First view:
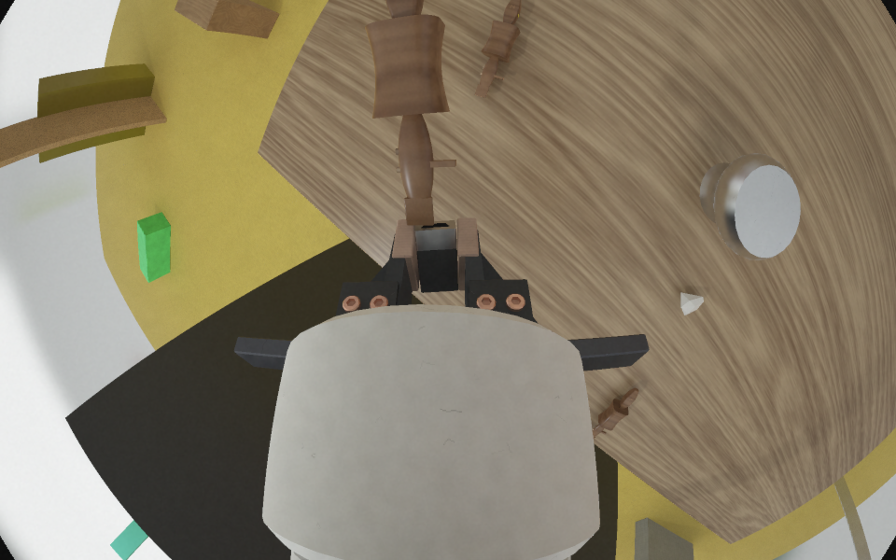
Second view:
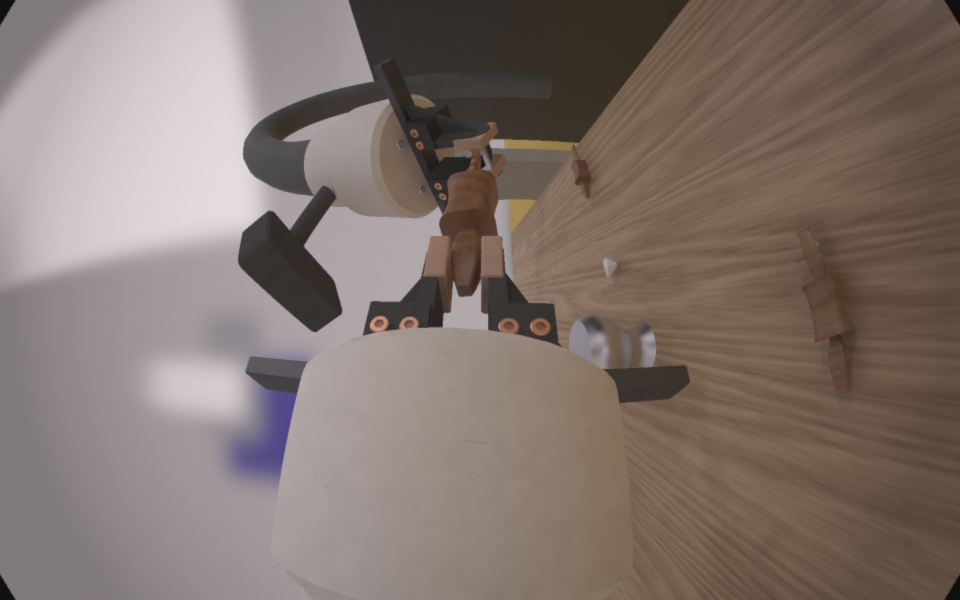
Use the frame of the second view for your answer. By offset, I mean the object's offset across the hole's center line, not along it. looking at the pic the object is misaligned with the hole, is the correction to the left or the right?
to the right

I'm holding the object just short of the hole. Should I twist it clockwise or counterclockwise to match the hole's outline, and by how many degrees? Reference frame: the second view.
Counterclockwise, 10 degrees.

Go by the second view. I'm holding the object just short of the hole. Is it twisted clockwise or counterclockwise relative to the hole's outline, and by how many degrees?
Clockwise, 10 degrees.

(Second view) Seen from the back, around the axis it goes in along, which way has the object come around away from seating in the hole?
Clockwise

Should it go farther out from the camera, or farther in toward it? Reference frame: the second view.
Farther out from the camera, 4 mm.

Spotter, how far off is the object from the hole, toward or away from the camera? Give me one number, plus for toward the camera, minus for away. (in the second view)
+4 mm
